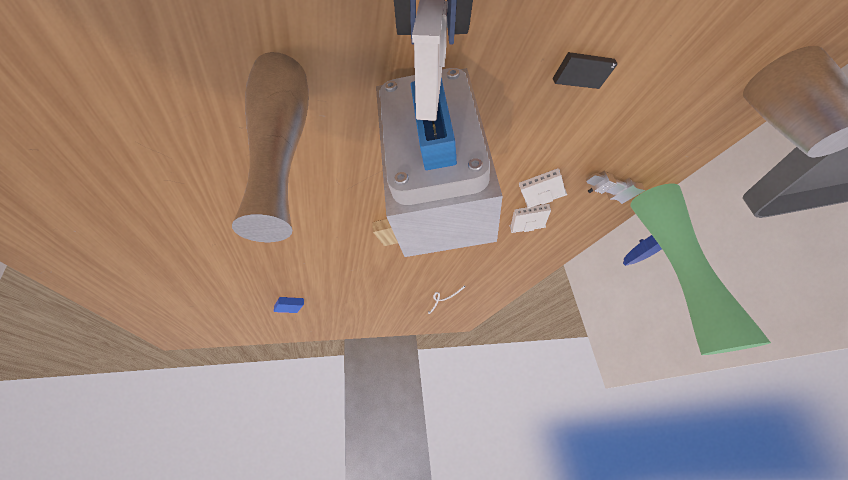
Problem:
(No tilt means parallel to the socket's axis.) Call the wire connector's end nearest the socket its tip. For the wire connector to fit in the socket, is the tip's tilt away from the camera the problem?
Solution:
No
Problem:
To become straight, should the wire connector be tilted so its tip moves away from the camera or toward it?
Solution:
It should be tilted so its tip moves away from the camera.
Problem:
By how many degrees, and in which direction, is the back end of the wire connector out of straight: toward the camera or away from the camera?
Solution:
4°, away from the camera
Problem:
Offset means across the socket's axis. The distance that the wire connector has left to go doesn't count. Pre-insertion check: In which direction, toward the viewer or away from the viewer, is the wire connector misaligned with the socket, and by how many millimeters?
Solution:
Away from the viewer, 4 mm
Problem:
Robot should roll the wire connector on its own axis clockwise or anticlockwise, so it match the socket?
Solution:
anticlockwise
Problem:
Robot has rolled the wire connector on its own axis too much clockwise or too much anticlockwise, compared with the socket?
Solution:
clockwise
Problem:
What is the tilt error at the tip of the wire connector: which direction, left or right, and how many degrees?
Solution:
Left, 8°
